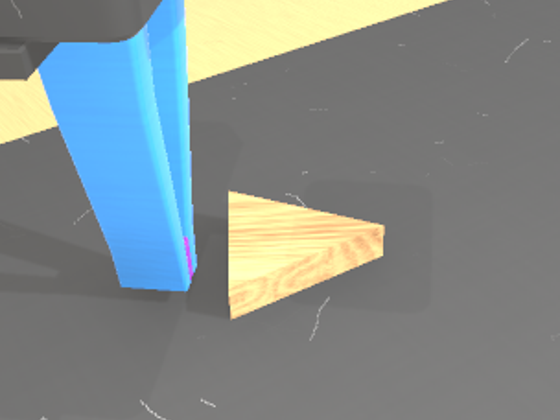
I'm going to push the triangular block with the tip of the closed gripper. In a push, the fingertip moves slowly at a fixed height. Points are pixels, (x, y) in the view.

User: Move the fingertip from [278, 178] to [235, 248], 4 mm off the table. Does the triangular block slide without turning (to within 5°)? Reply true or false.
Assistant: false
